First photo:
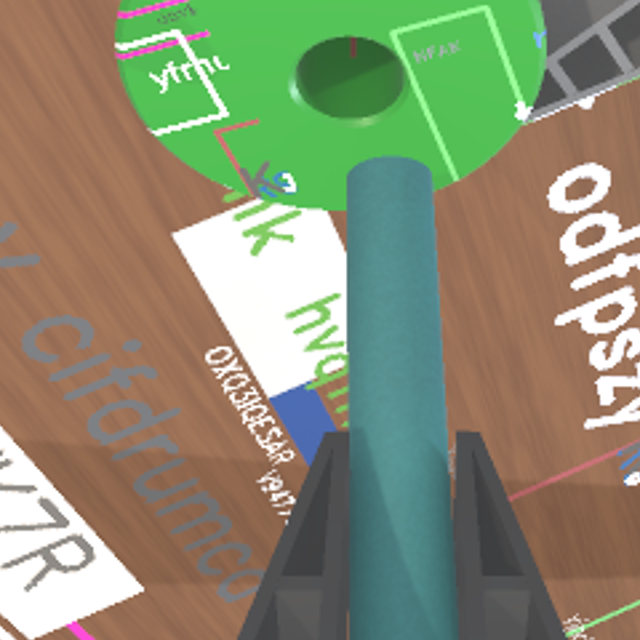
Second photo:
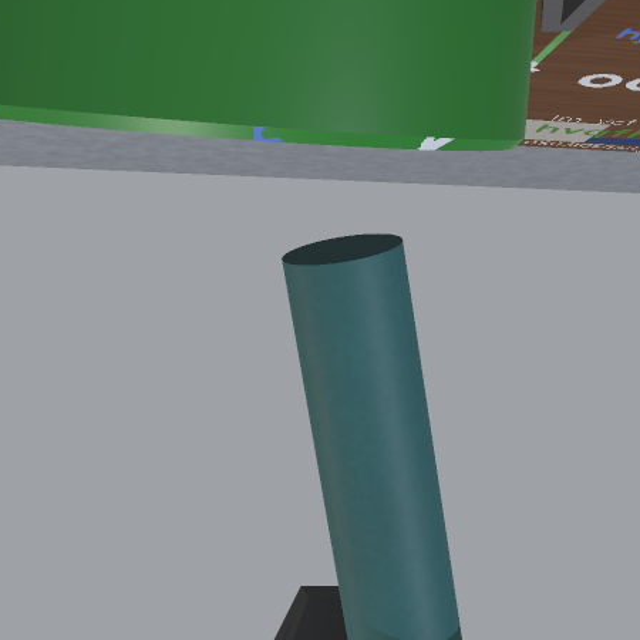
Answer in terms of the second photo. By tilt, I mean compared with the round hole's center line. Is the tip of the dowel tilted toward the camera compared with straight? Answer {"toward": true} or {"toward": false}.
{"toward": true}

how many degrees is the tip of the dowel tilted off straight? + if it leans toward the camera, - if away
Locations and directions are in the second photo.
+3.4°

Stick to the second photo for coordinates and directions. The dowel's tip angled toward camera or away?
toward

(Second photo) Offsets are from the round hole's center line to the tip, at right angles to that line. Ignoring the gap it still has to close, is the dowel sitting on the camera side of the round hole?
Yes

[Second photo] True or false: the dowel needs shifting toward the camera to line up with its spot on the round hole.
False

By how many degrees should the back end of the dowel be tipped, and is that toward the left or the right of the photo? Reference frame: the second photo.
12.9°, toward the left.

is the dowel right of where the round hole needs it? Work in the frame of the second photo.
yes

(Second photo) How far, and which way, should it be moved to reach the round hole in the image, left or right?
9 mm left

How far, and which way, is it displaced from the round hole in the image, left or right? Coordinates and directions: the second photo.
9 mm right
